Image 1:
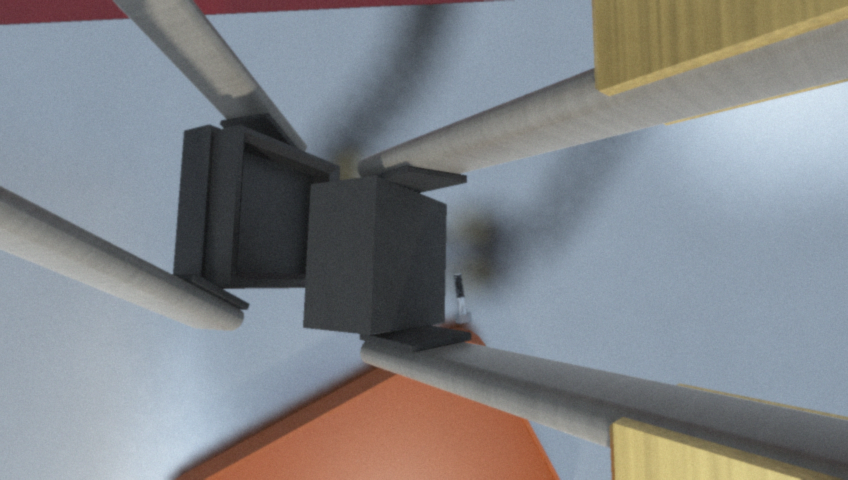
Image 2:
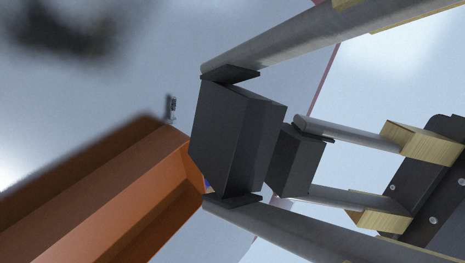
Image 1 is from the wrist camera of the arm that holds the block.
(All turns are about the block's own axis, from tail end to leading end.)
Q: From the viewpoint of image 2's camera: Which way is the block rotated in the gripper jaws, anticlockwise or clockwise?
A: Anticlockwise
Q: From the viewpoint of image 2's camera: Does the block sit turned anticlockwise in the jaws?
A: Yes
